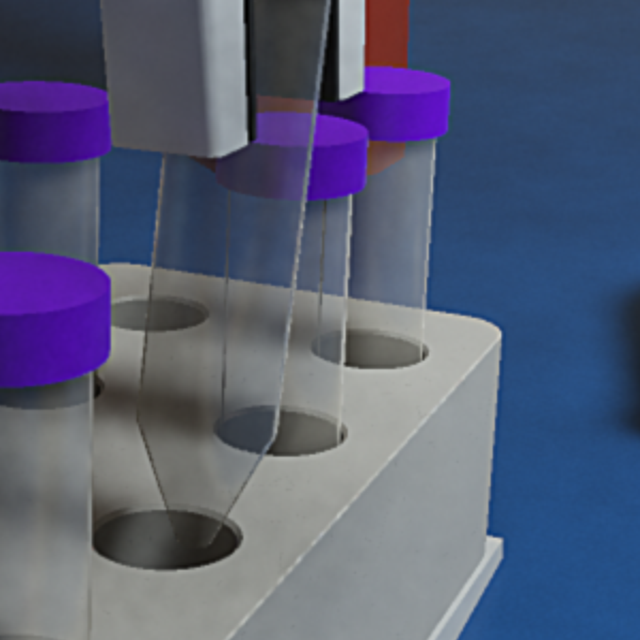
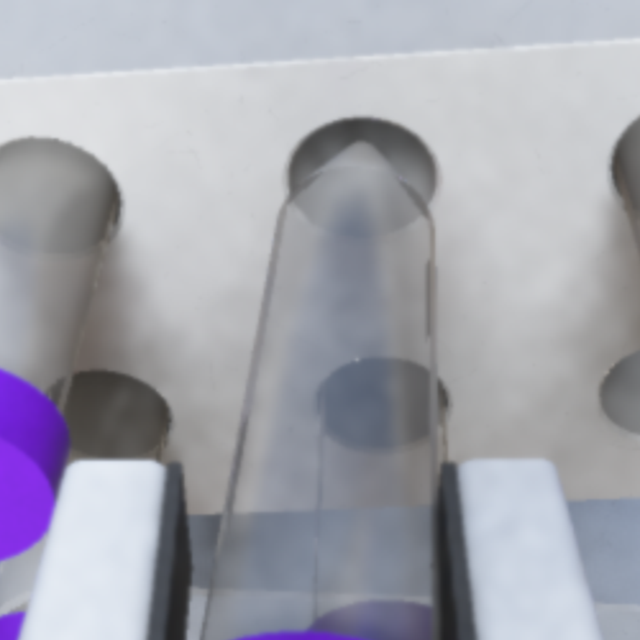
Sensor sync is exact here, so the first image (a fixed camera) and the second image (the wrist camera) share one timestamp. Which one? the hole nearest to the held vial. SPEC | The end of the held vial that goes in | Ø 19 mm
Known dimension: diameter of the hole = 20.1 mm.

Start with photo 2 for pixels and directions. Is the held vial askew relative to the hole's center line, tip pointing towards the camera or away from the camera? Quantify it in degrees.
away, 4°
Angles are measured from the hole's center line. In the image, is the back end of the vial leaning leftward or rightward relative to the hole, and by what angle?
Leftward, 3°
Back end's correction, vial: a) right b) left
a
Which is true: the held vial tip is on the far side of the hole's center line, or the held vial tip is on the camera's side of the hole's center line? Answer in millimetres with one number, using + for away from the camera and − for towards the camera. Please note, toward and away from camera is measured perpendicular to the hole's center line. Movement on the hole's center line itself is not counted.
-4.4
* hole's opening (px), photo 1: [165, 535]
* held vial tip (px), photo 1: [193, 540]
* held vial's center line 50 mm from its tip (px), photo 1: [233, 188]
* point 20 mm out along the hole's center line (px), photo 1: [168, 400]
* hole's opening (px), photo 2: [362, 183]
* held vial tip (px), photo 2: [361, 157]
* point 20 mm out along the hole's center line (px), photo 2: [362, 283]
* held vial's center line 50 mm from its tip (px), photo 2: [338, 435]
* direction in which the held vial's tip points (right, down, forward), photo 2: [0.07, -0.49, 0.87]
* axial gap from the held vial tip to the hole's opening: 0.3 mm
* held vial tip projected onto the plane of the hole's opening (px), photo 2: [361, 156]
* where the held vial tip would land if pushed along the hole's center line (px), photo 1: [193, 542]
